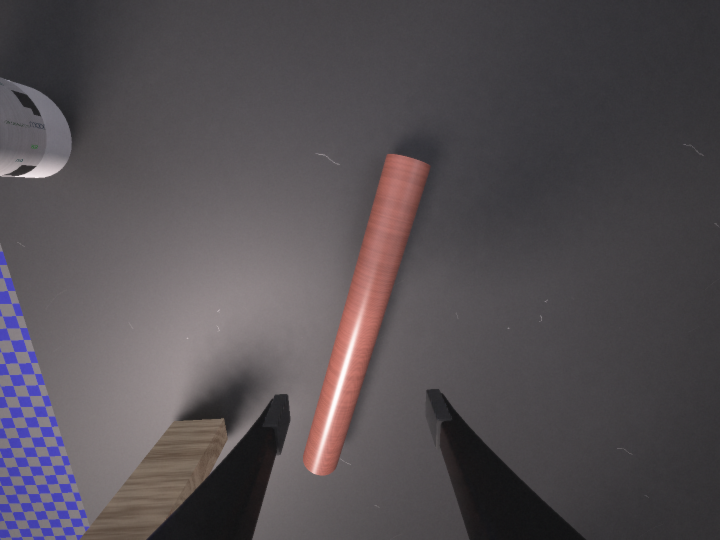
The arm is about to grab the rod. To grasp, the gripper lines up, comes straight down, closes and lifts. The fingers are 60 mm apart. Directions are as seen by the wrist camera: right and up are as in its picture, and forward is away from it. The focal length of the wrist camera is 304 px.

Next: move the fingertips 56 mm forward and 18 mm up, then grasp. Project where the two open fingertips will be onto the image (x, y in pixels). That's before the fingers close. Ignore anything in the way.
(310, 337) and (406, 334)

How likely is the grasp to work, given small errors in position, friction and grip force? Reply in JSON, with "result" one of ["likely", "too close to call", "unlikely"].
{"result": "unlikely"}

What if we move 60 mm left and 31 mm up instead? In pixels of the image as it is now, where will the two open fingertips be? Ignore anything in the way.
(153, 336) and (290, 332)

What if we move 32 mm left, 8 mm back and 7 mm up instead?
(207, 400) and (351, 395)

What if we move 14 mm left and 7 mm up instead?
(258, 392) and (394, 387)

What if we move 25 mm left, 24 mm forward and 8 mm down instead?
(252, 400) and (367, 396)

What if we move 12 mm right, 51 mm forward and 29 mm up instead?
(327, 321) and (426, 318)

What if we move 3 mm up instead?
(289, 399) and (425, 395)

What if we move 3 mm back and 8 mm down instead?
(288, 428) and (426, 424)

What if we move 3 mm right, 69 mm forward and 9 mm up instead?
(317, 346) and (407, 343)
